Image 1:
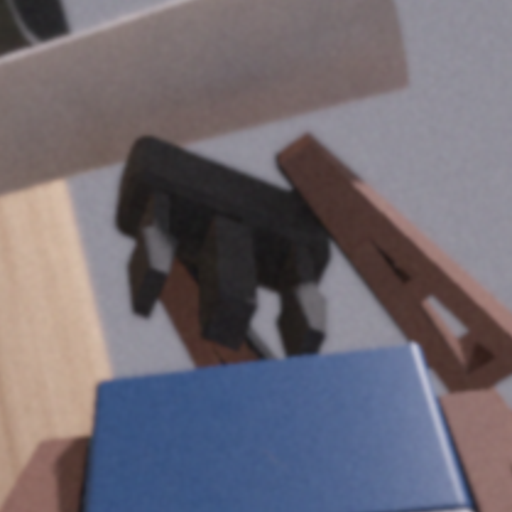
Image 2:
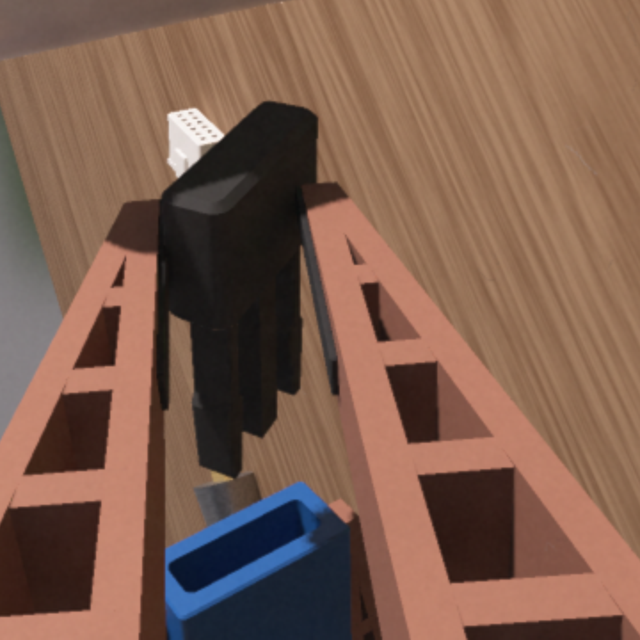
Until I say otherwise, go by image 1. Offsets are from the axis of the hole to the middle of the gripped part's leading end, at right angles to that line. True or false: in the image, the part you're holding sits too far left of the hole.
True

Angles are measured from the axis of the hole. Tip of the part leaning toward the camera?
Yes

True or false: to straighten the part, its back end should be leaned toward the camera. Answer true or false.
true

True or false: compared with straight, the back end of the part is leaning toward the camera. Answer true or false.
false
